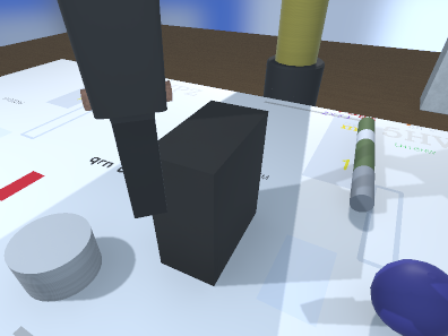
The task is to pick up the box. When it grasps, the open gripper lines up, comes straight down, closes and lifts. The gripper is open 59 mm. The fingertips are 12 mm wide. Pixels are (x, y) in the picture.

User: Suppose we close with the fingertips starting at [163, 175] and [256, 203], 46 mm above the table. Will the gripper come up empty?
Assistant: No.
